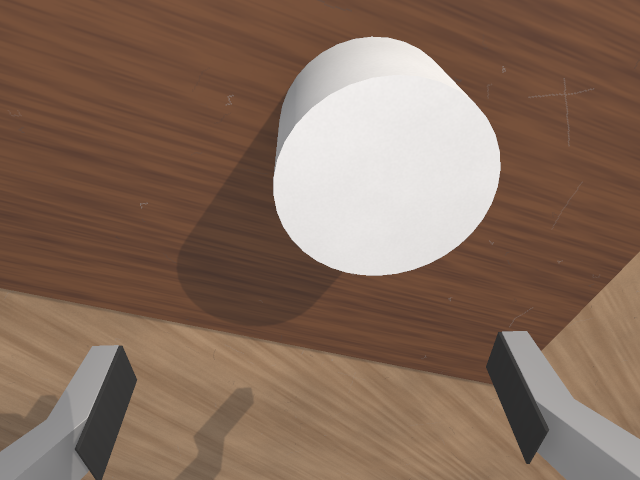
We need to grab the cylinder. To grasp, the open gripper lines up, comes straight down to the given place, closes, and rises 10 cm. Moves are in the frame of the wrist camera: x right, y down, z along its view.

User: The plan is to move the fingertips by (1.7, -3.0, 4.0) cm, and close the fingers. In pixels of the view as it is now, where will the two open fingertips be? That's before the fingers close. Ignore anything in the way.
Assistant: (233, 239) and (495, 232)

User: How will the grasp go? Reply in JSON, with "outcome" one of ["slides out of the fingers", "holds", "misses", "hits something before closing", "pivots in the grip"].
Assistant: {"outcome": "slides out of the fingers"}

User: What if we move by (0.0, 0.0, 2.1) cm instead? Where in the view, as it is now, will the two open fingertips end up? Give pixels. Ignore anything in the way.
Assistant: (162, 342) and (463, 331)

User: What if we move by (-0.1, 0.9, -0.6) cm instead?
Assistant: (116, 410) and (498, 395)
